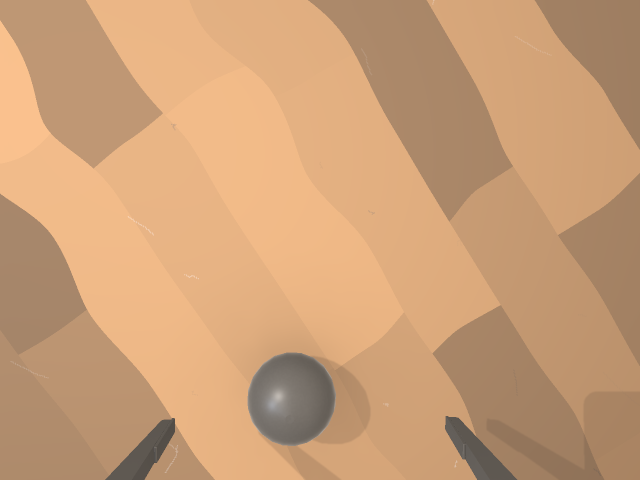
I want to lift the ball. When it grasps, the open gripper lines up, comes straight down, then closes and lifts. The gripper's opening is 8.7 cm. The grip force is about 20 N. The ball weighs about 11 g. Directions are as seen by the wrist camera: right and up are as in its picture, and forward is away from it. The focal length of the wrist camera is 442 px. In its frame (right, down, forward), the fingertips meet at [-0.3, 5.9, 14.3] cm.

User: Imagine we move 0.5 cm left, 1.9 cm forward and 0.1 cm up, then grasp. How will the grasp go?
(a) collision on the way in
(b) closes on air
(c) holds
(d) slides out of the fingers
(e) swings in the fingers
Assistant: c

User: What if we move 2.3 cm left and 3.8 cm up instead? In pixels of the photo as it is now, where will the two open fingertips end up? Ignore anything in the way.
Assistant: [104, 305] and [375, 304]
